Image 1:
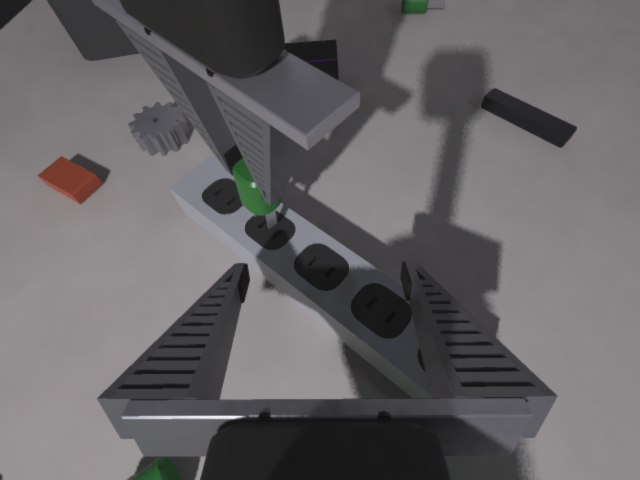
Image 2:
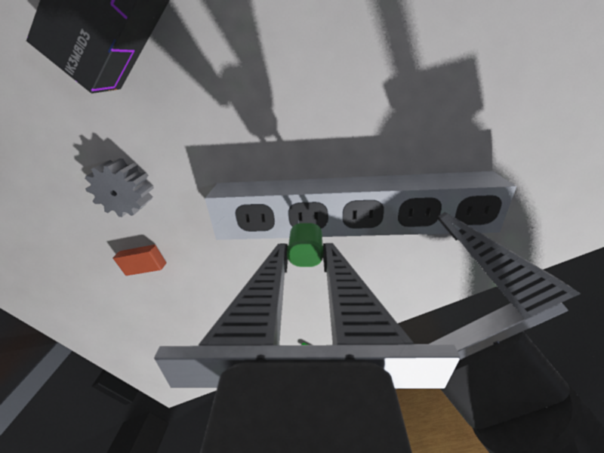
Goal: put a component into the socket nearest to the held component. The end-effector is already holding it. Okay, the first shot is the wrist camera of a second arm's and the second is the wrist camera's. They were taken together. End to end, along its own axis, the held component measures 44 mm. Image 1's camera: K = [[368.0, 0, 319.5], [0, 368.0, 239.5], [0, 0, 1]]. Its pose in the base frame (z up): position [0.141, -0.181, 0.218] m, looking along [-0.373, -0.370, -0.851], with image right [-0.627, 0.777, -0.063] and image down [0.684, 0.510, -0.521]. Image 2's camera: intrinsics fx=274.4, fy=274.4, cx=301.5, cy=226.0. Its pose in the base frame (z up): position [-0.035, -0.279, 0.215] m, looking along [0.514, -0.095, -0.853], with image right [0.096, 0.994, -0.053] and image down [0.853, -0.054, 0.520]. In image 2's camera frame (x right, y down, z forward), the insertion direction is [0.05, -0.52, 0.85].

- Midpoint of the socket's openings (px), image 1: (269, 228)
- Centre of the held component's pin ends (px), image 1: (265, 219)
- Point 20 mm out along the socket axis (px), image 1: (263, 209)
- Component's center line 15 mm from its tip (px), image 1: (262, 204)
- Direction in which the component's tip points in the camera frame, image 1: [0.01, 0.54, 0.84]
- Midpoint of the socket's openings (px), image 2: (308, 216)
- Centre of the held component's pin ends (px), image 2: (306, 222)
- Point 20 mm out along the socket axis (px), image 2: (307, 229)
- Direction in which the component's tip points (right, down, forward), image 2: [0.03, -0.47, 0.88]
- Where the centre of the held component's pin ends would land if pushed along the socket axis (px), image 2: (306, 216)
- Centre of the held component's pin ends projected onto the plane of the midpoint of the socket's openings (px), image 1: (268, 227)

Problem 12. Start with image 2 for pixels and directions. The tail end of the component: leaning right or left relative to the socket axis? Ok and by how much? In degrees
Right, 1°

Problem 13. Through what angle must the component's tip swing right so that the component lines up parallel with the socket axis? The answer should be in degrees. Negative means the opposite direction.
1

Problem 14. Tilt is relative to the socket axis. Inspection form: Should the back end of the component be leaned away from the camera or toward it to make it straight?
The back end should be leaned 3° away from the camera.

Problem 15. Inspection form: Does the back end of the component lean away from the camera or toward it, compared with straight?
The back end leans 3° toward the camera.
